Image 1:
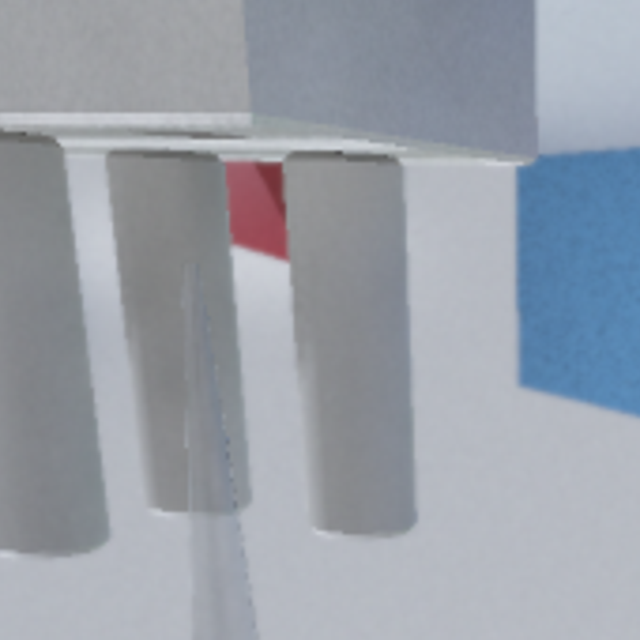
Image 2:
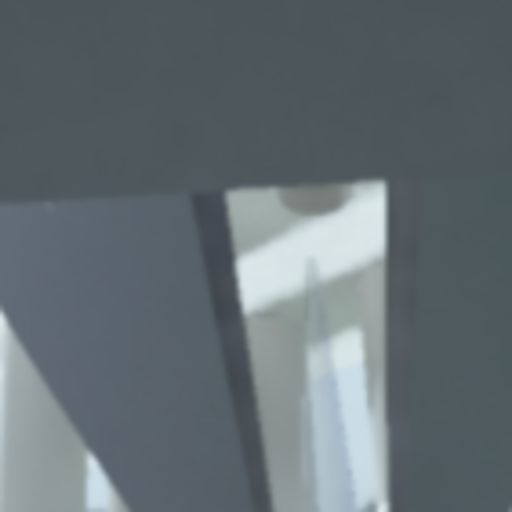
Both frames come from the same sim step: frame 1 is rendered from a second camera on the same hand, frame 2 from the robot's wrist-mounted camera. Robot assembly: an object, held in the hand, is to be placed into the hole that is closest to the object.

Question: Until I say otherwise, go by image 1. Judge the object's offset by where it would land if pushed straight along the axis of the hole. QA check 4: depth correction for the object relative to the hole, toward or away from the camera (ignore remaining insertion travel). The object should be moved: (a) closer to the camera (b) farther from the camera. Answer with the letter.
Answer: a
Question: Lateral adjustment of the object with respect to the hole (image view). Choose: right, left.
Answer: Right
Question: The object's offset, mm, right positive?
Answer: -1 mm
